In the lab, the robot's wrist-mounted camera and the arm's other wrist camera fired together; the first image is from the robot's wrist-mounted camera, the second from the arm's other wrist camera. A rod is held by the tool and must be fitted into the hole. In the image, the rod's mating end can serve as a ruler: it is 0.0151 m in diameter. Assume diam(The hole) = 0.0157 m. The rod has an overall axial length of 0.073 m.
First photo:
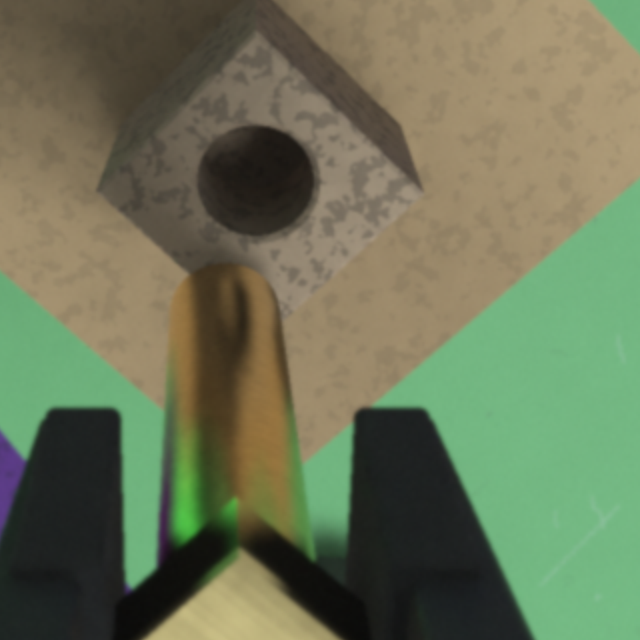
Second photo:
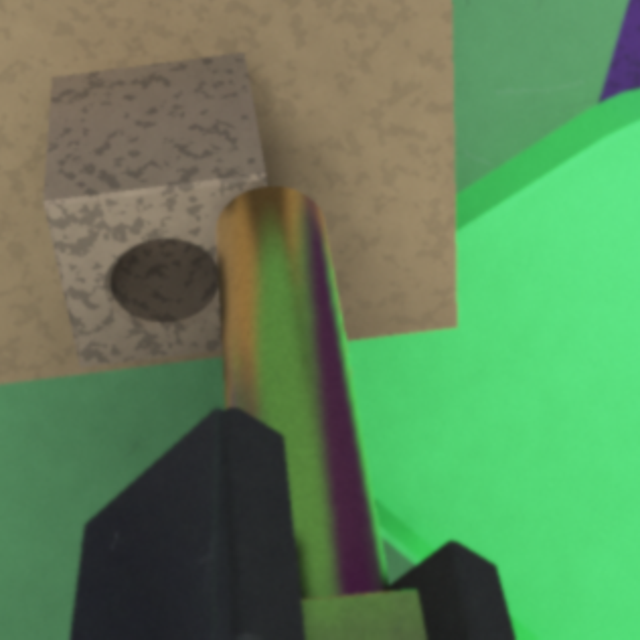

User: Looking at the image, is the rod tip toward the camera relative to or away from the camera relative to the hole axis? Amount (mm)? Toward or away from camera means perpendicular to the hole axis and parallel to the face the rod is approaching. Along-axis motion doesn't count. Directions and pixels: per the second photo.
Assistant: Toward, 10 mm

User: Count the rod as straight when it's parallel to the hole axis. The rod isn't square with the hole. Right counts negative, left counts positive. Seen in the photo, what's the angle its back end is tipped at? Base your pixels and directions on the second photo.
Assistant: 2°

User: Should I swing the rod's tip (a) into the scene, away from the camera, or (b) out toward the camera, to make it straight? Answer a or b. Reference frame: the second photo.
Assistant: b

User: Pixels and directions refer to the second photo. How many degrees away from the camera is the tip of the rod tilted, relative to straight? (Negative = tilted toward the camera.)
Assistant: 2°

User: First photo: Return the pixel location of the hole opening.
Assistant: (255,183)

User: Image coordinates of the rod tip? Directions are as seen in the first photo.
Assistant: (224,314)

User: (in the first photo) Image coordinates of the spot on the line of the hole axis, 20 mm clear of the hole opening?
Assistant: (253,238)

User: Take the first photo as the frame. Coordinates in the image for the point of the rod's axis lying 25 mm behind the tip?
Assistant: (228,403)

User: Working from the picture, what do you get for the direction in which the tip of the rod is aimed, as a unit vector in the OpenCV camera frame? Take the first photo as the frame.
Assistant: [0.00, -0.37, 0.93]

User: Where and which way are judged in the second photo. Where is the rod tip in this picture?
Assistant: (270,231)

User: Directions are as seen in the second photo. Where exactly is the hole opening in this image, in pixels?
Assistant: (165,285)

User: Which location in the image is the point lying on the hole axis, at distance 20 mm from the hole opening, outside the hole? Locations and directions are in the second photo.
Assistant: (171,390)

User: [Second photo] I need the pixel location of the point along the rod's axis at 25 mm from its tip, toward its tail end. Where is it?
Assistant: (285,360)

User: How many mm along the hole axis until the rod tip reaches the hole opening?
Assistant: 3 mm

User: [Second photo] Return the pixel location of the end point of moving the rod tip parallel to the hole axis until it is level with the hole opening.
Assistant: (268,218)

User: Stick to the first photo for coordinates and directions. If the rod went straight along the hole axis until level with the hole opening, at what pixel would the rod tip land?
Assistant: (225,305)

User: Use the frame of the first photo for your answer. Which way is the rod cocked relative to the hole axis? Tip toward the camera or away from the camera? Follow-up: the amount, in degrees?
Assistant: 0°
